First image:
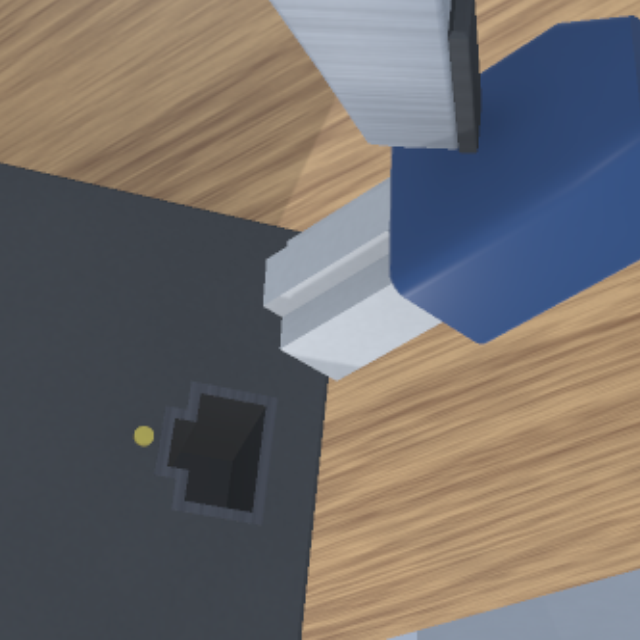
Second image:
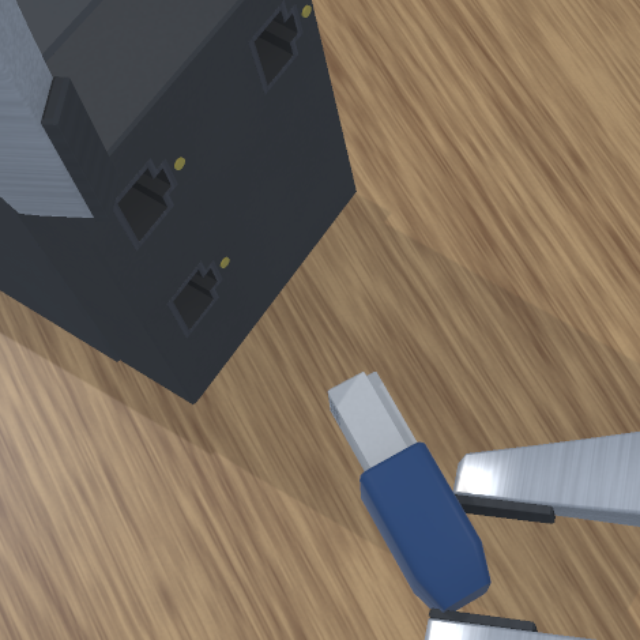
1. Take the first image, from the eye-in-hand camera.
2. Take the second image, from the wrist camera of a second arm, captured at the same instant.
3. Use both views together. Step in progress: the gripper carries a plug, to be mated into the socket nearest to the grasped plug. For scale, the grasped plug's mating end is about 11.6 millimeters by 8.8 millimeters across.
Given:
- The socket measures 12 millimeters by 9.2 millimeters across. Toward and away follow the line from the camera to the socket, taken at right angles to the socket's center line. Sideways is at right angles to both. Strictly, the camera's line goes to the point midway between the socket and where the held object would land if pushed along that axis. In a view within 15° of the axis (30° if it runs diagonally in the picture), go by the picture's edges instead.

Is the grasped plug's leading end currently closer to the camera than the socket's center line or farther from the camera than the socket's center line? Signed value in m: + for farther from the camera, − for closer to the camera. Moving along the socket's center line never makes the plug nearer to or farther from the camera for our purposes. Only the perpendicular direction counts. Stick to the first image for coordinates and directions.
0.000
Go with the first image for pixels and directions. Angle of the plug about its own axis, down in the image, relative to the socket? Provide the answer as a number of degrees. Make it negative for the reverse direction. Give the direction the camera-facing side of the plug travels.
-1
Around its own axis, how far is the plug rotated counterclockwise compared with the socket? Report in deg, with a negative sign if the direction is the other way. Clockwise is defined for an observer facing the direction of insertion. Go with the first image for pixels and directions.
-1
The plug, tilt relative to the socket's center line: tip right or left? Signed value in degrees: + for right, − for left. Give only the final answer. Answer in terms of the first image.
-23
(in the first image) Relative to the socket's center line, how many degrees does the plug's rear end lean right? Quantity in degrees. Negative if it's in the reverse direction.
23
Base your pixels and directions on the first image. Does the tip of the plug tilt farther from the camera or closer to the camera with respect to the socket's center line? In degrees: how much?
Closer, 18°
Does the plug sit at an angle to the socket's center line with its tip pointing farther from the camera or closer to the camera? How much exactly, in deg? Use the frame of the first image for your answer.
Closer, 18°
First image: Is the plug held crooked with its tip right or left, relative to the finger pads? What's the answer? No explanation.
Left
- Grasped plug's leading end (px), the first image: (309, 311)
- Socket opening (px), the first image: (226, 452)
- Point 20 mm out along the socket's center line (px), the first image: (276, 367)
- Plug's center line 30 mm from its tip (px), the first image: (575, 153)
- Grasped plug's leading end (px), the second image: (346, 390)
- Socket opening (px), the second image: (193, 300)
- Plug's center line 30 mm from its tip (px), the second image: (436, 549)
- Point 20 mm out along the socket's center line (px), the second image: (289, 357)
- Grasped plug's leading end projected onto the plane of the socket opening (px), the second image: (193, 300)
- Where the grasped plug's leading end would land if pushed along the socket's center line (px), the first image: (226, 452)
